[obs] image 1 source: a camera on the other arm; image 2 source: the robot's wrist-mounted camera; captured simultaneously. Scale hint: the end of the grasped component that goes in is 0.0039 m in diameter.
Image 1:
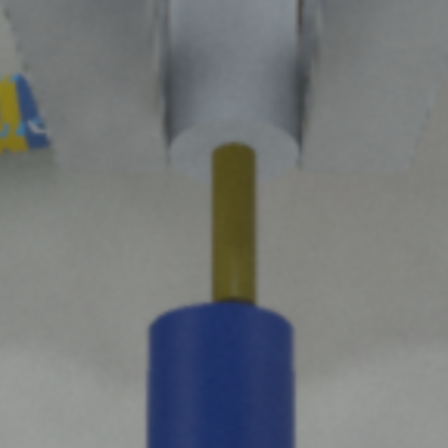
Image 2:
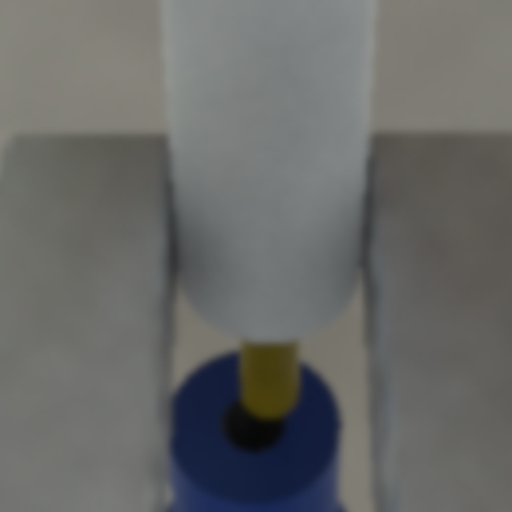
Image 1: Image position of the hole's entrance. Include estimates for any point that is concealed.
(220, 332)
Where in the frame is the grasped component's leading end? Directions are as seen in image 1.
(234, 306)
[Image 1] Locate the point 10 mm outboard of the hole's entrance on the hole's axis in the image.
(220, 225)
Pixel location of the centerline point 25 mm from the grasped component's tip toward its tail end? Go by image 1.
(233, 52)
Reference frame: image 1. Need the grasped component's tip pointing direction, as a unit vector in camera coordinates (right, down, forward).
[0.00, 0.96, -0.29]
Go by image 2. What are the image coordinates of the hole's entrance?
(253, 423)
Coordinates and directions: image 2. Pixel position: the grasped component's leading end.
(269, 394)
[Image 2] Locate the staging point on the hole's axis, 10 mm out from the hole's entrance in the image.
(252, 341)
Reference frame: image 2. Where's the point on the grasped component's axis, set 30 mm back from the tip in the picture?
(268, 101)
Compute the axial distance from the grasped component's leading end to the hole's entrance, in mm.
2.7 mm
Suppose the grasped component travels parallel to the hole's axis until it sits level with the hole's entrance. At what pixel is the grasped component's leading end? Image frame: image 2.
(270, 415)
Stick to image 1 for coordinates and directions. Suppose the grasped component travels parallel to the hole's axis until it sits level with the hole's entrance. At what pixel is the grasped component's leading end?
(234, 335)
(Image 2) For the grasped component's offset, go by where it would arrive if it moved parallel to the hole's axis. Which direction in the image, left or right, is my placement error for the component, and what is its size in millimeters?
Right, 1.1 mm
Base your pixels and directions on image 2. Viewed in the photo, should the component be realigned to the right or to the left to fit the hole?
Left
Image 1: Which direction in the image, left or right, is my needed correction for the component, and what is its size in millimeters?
Left, 1.1 mm
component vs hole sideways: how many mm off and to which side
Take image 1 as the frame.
1.1 mm, right
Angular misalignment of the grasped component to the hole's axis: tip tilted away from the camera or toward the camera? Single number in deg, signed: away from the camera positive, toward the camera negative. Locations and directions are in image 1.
0
